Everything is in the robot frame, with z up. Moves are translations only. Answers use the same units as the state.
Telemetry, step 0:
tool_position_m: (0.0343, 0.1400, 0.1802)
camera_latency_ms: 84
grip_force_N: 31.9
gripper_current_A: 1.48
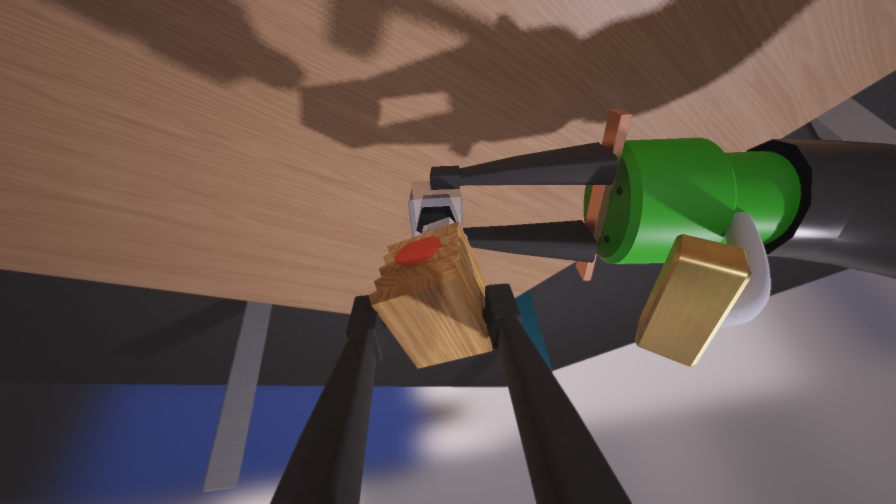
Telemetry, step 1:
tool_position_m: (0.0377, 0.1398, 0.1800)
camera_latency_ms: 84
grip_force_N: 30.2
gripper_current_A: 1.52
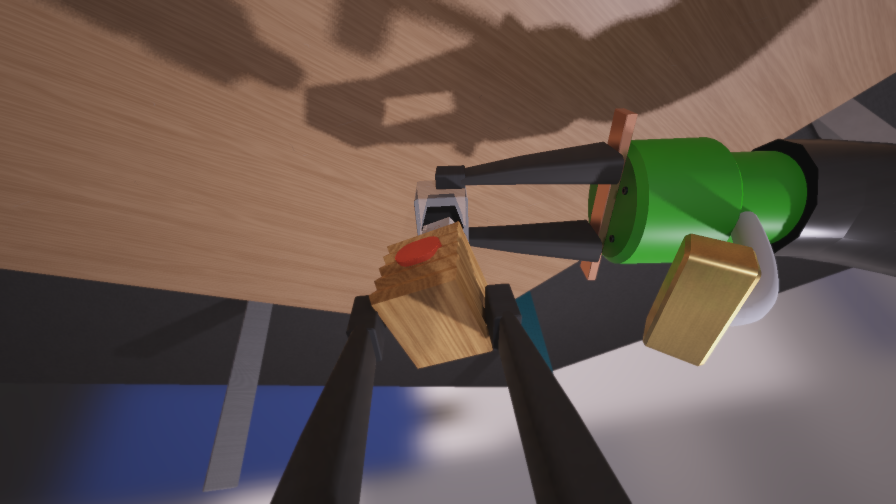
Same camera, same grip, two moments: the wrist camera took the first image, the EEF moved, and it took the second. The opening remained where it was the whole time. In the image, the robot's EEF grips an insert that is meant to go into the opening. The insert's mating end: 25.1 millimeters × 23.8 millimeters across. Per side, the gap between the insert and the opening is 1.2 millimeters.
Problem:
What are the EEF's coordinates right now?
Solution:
(0.0377, 0.1398, 0.1800)
